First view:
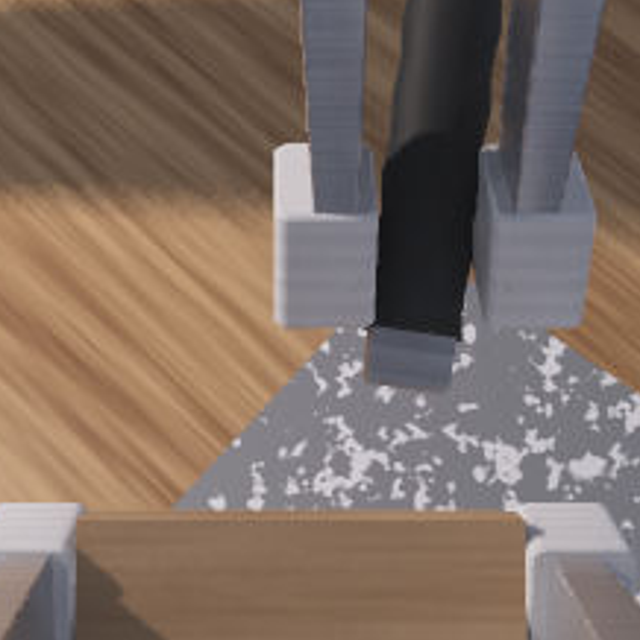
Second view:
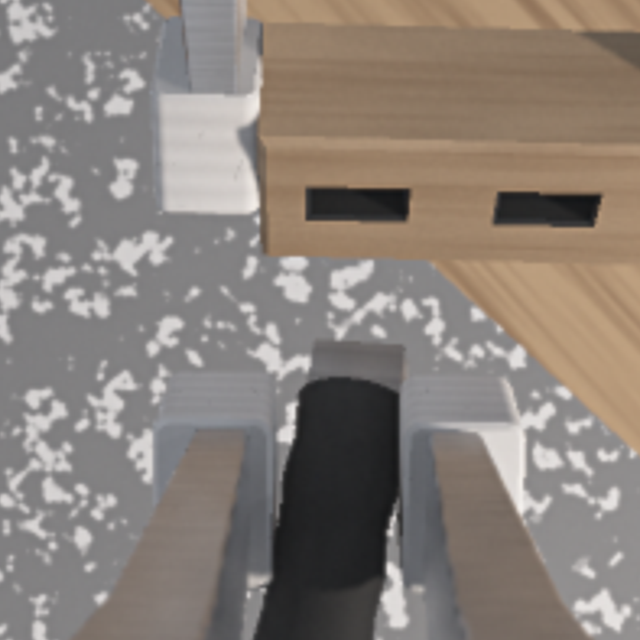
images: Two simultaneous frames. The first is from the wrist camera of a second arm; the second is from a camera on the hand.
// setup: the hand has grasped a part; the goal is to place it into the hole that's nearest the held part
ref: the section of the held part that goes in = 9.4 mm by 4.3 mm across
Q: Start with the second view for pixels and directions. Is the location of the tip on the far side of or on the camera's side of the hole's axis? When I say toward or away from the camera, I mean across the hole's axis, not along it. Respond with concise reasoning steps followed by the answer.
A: The second view: tip at [362, 352], hole at [357, 205]
The first view: tip at [404, 387], hole at [417, 511]
Let g be the gap along the axis, d the offset away from the second view's camera, and s the offset to the right in the second view
s ≈ 0.6 mm
In the second view it looks 15.0 mm out along the axis: 0.8 g + 0.6 d = 15.0
In the first view it looks 13.9 mm out along the axis: 1.0 g + 0.01 d = 13.9
Solving: g = 13.8 mm, d = 6.6 mm
=> Far side

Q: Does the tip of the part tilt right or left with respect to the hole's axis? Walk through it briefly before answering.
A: Tip at [362, 352]
30 mm back along its center line: [316, 627]
If it were straight, that would be at [359, 628]
The difference has a component of 43.6 px left
At about 10.82 px/mm, that's 43.6 / 10.82 = 4.0 mm
Its back end leans asin(4.0 / 30) = 8° that way, so its tip points right
=> Right

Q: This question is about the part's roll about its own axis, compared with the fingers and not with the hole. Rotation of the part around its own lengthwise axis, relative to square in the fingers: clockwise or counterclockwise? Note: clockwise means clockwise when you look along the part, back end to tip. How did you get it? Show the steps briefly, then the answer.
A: Across its tip, its midline runs from [319, 349] to [405, 356]
Square in the fingers, that would run from [319, 346] to [405, 358]
So it's rolled about 6° counterclockwise
=> Counterclockwise

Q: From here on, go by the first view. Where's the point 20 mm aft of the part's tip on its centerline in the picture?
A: [427, 213]

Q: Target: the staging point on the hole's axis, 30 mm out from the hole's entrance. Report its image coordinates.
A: [415, 234]

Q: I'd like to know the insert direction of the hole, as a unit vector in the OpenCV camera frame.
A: [0.00, 1.00, -0.07]

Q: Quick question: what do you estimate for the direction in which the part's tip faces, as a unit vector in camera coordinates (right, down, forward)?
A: [-0.13, 0.99, -0.09]

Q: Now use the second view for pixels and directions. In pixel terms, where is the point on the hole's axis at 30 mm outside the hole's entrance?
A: [354, 460]

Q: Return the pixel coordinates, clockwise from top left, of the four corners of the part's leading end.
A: [317, 338], [403, 345], [406, 366], [321, 359]

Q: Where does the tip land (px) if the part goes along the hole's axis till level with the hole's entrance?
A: [362, 242]

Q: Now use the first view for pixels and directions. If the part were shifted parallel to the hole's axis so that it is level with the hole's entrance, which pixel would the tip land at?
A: [405, 510]

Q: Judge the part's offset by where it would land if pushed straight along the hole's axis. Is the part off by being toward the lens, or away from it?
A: Away from the lens, 6.5 mm.

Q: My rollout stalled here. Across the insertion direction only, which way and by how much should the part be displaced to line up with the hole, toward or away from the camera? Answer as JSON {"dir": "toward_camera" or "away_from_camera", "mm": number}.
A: {"dir": "toward_camera", "mm": 6.5}
